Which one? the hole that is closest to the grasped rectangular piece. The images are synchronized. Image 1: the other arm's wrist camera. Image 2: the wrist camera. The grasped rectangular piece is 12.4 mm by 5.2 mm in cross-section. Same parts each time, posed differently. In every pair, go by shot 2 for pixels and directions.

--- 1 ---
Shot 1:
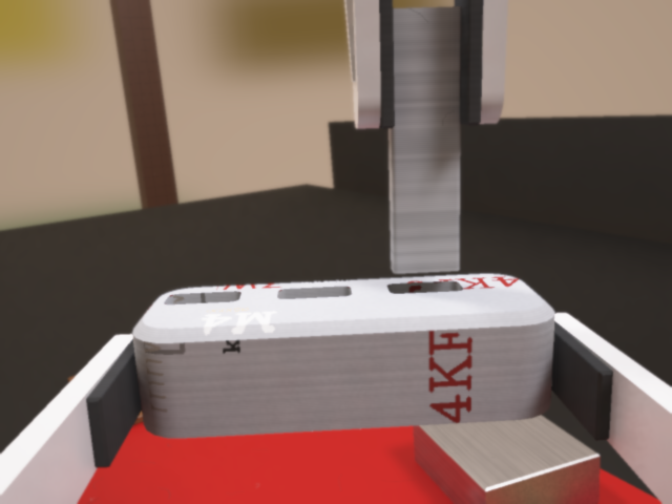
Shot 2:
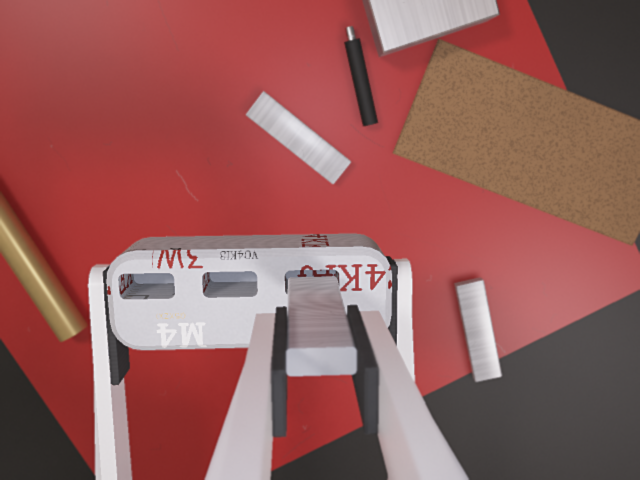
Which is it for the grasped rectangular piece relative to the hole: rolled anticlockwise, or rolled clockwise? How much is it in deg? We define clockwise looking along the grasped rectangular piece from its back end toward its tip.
0.0°
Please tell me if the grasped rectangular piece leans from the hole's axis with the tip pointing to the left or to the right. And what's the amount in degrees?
0.0°
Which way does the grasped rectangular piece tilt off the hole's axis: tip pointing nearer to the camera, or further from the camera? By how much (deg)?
0.0°
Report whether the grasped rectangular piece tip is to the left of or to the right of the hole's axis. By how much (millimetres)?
0.0 mm
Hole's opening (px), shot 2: (312, 282)
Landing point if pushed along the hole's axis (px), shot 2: (312, 282)
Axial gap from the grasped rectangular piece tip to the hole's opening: 3.7 mm

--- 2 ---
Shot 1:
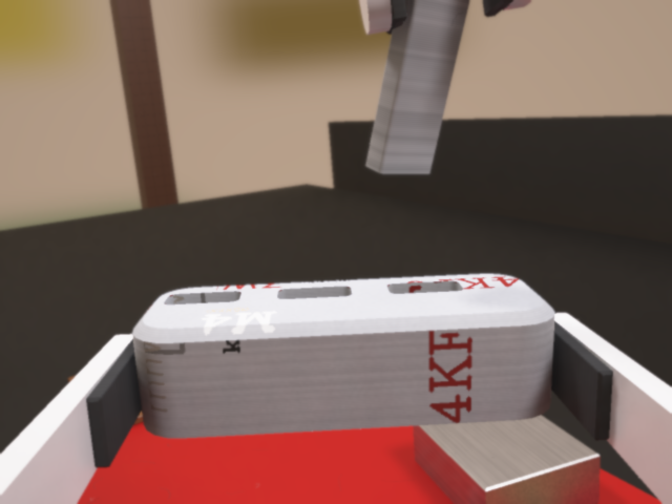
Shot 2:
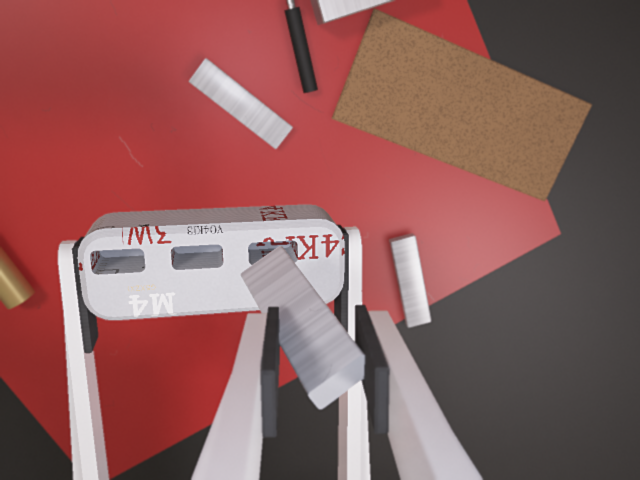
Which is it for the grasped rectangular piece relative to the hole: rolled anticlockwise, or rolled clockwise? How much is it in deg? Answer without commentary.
31.2° anticlockwise
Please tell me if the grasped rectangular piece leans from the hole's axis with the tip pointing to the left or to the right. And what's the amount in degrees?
9.1° left
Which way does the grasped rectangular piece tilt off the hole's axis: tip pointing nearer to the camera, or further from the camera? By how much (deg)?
11.1° nearer
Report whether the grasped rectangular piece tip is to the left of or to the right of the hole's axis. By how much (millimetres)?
3.0 mm left
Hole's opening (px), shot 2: (273, 253)
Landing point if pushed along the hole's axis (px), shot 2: (258, 239)
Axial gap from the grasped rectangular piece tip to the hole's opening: 22.3 mm

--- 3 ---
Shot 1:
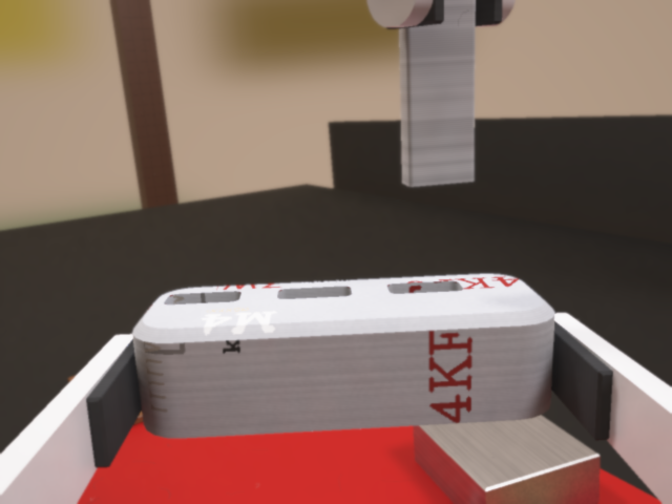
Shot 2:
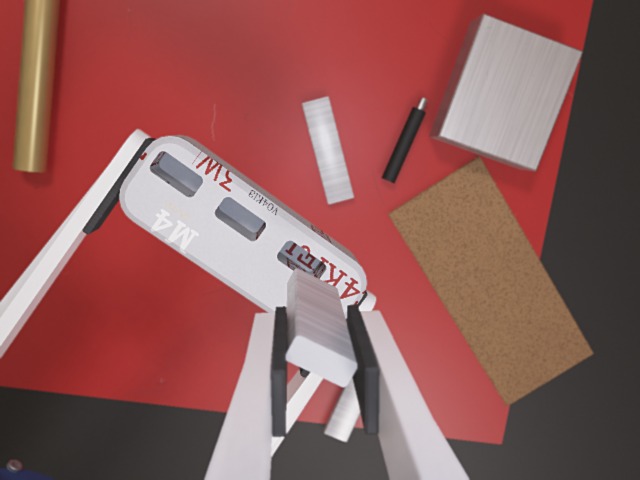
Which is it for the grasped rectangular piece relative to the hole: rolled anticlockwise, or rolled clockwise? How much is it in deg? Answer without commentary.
8.7° anticlockwise
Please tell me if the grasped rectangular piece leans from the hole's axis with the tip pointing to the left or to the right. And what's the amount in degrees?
2.1° right
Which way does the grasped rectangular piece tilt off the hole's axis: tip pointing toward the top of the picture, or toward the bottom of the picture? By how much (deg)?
1.3° up
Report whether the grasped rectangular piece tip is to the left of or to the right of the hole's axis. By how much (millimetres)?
1.7 mm right
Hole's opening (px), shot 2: (301, 262)
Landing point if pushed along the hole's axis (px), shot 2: (307, 268)
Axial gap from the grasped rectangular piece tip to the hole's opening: 20.3 mm

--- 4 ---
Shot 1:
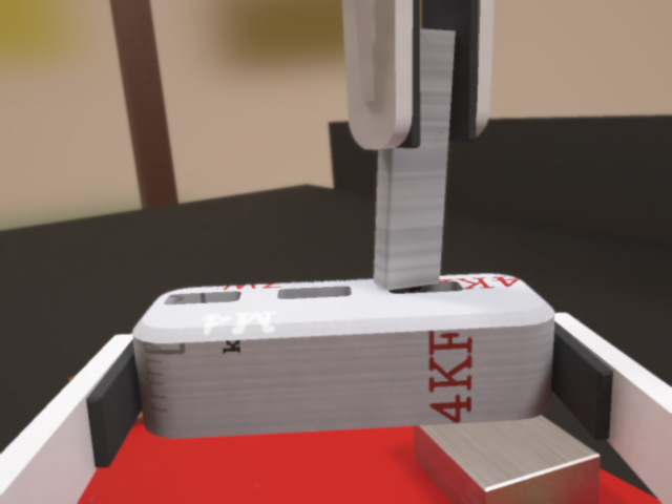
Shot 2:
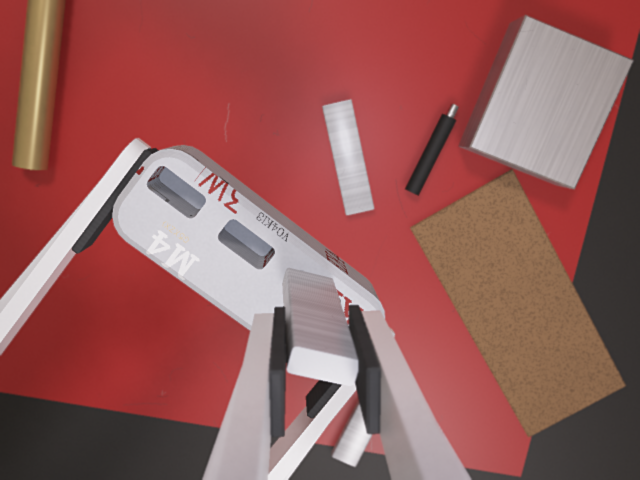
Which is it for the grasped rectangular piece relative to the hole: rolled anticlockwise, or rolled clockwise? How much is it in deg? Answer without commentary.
23.0° anticlockwise
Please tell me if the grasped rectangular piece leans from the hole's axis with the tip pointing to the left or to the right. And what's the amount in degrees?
1.6° left
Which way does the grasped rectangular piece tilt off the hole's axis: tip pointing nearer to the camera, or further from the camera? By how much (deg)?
2.9° nearer
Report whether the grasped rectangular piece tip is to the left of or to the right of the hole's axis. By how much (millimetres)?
1.0 mm left
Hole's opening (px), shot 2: (313, 294)
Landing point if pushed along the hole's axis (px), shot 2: (307, 281)
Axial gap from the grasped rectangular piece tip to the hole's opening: 0.5 mm
